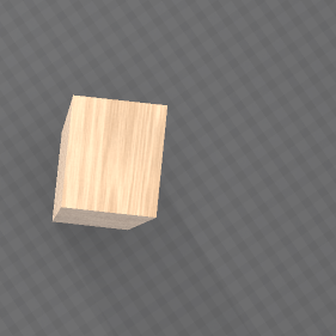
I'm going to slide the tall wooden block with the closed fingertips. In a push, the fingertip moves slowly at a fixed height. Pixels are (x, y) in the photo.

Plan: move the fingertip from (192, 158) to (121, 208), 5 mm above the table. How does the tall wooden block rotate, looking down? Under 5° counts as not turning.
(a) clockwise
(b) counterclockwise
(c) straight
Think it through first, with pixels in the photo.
In the photo, it goes mostly left.
The center of mass is at (103, 169). Projected to the push's height, it's at (95, 179).
The push's line passes below the center of mass.
Pushing left, below the center of mass, turns it clockwise.
Answer: a
